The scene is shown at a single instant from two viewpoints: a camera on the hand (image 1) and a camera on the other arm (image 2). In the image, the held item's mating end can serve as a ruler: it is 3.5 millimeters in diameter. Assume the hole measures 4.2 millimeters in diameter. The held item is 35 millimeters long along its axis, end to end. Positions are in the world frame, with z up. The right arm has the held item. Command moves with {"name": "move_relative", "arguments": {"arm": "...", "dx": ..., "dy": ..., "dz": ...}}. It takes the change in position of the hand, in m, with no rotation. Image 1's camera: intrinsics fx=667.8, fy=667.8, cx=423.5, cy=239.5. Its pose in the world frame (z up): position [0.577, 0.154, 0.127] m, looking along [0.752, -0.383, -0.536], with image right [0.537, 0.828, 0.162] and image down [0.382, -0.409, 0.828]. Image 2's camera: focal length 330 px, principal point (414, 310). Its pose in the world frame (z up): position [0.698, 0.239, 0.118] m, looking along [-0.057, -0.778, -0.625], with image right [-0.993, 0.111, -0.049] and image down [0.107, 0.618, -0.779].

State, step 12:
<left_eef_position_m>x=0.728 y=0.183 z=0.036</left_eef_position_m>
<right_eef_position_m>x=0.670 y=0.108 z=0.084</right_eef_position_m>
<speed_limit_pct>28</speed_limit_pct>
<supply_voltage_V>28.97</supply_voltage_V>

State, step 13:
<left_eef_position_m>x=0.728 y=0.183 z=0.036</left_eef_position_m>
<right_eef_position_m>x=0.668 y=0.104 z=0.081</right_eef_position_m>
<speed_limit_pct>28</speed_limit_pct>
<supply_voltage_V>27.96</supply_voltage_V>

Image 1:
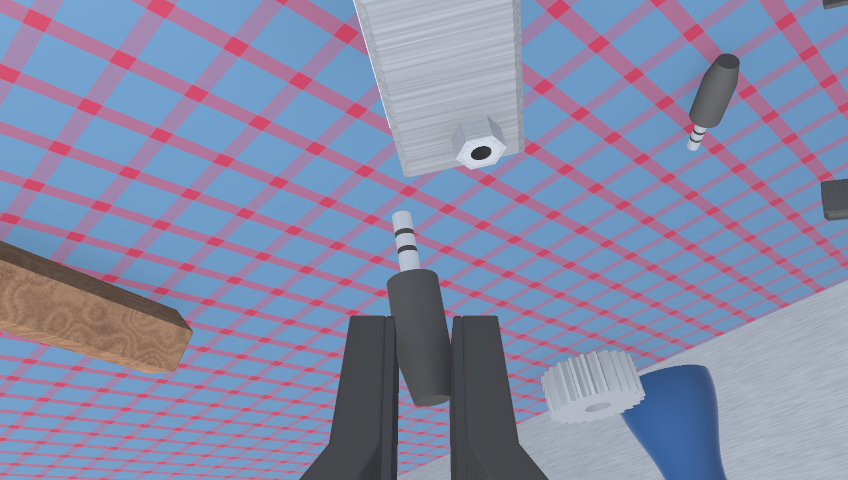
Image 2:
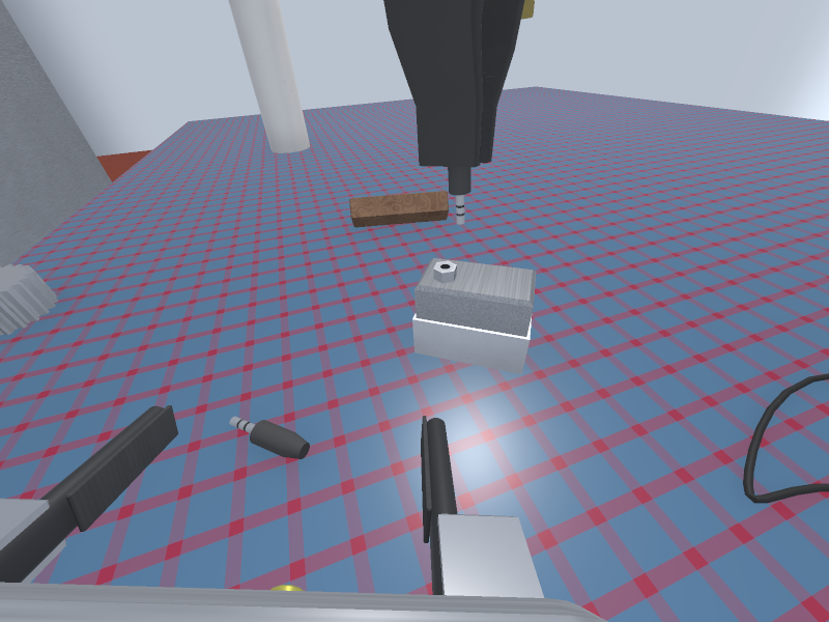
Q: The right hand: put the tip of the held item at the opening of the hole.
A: {"name": "move_relative", "arguments": {"arm": "right", "dx": 0.010, "dy": 0.015, "dz": -0.012}}

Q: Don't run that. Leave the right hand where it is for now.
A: {"name": "move_relative", "arguments": {"arm": "right", "dx": 0.000, "dy": 0.000, "dz": 0.000}}

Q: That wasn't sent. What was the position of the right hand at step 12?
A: x=0.670 y=0.108 z=0.084
